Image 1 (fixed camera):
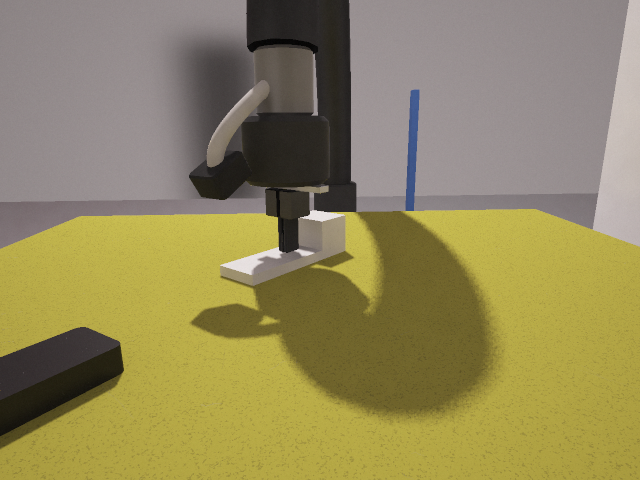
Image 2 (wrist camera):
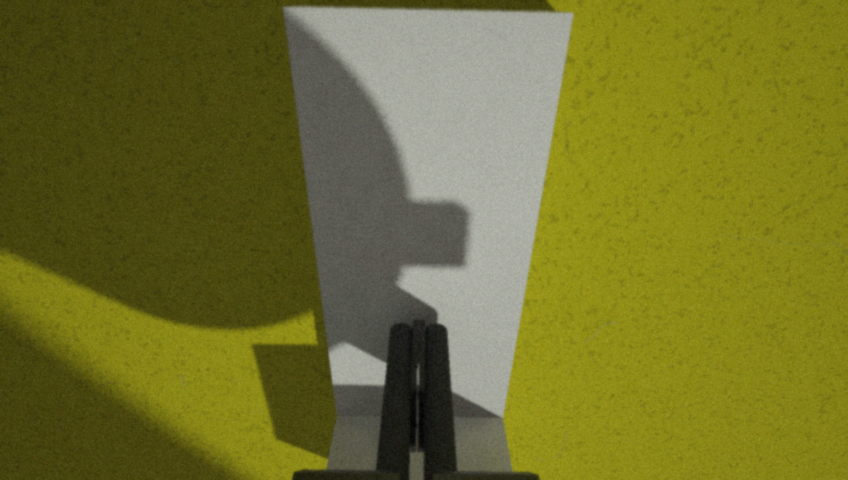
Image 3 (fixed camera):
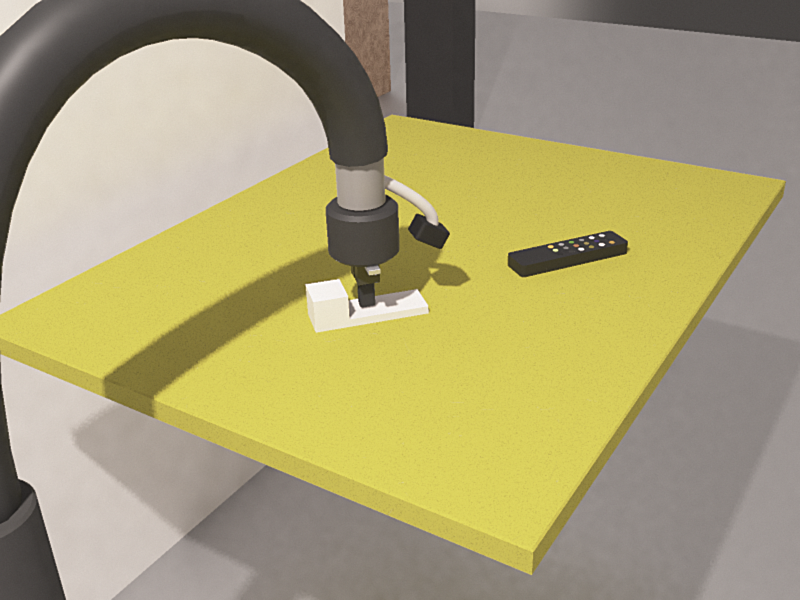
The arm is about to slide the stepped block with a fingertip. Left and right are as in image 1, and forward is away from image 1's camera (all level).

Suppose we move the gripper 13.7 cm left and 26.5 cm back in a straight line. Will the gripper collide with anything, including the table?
Yes
